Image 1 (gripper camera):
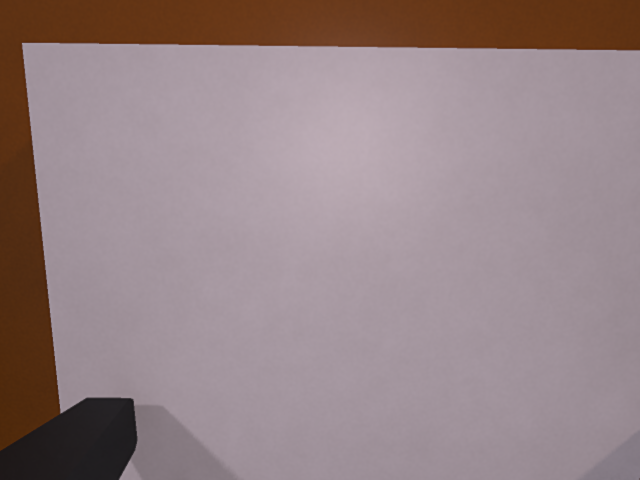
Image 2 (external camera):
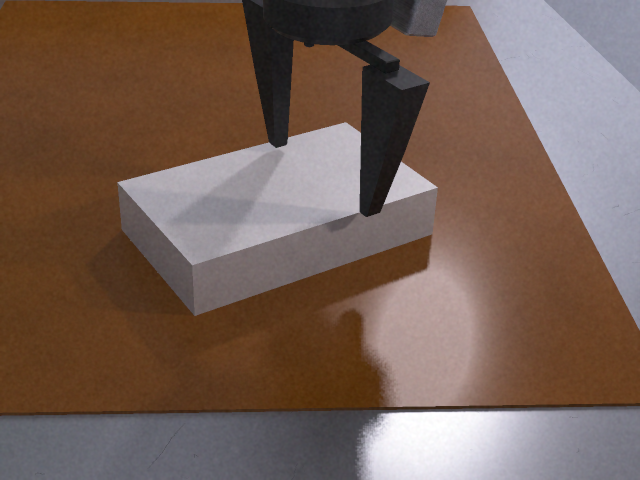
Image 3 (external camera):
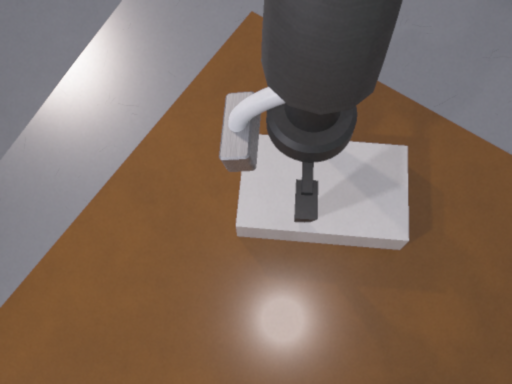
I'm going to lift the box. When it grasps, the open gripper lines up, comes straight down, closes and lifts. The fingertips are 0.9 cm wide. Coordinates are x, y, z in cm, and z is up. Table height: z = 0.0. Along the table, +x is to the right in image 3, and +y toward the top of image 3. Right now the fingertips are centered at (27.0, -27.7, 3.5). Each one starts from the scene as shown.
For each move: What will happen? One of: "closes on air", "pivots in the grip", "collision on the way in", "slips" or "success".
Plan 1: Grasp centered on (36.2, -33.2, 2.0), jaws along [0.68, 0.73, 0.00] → slips
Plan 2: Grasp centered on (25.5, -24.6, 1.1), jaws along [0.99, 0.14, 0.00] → collision on the way in
